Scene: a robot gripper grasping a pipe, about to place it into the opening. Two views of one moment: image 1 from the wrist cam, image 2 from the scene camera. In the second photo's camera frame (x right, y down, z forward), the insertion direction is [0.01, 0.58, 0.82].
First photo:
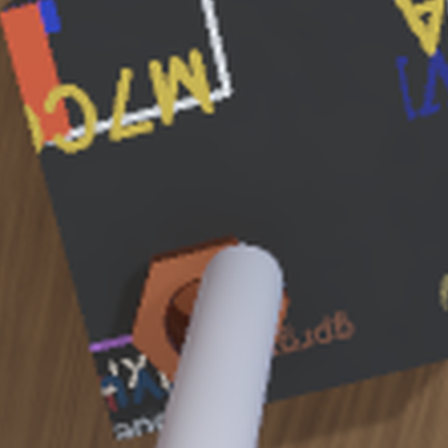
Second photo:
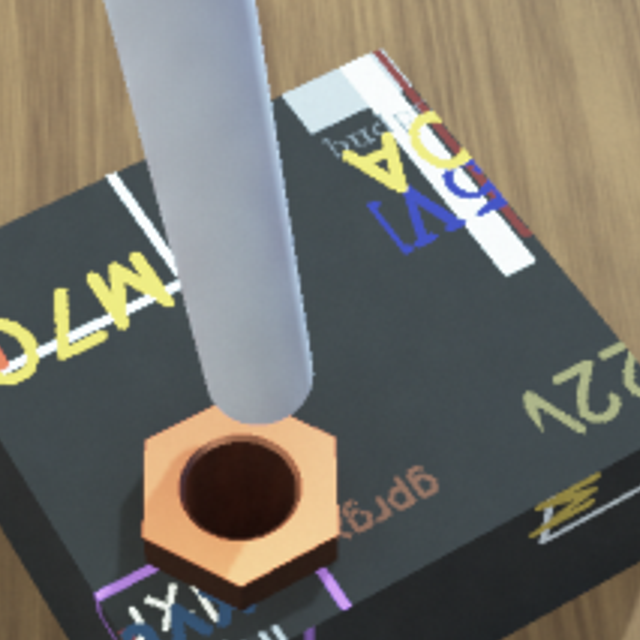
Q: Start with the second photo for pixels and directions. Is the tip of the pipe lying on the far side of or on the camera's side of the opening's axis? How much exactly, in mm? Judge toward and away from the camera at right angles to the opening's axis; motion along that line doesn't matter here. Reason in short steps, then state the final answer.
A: The second photo: tip at (259, 375), opening at (240, 486)
The first photo: tip at (242, 284), opening at (208, 322)
Let g be the gap along the axis, d the offset away from the second photo's camera, and s the offset to the right in the second photo
s ≈ 2.5 mm
In the second photo it looks 11.9 mm out along the axis: 0.5 g + 0.87 d - 0.01 s = 11.9
In the first photo it looks -4.9 mm out along the axis: 0.24 g - 0.92 d + 0.32 s = -4.9
Solving: g = 9.0 mm, d = 8.5 mm
Final answer: Far side, 8.5 mm
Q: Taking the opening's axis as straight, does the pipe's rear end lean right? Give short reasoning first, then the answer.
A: Tip at (259, 375)
50 mm back along its center line: (214, 161)
If it were straight, that would be at (251, 78)
The difference has a component of 39.9 px left
At about 11.09 px/mm, that's 39.9 / 11.09 = 3.6 mm
Its rear end leans asin(3.6 / 50) = 4° that way, so its tip points right
Final answer: No
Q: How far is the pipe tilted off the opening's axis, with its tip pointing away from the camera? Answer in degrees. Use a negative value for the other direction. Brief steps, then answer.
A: If it were straight, the pipe would be seen about 33° from end-on
It's seen about 23° from end-on
Its rear end leans 33 - 23 = 10° towards the camera, so its tip points away from the camera
Final answer: 10
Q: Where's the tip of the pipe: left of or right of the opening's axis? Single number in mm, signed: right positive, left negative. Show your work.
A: Tip at (259, 375), opening at (240, 486)
Gap along the axis ≈ 9.0 mm
Pushed straight in, it lands at (260, 418)
Its miss has a component of 22.7 px right
Scale that way ≈ 9.06 px/mm
Offset = 22.7 / 9.06 = 2.5 mm
Final answer: 2.5
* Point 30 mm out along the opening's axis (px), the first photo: (212, 377)
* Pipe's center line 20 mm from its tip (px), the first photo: (230, 340)
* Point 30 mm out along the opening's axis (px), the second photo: (234, 334)
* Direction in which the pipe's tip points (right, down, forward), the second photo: [0.08, 0.42, 0.90]
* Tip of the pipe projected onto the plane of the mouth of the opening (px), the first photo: (240, 270)
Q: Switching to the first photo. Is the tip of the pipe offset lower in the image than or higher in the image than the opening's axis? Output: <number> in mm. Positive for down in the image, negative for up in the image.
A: -7.8
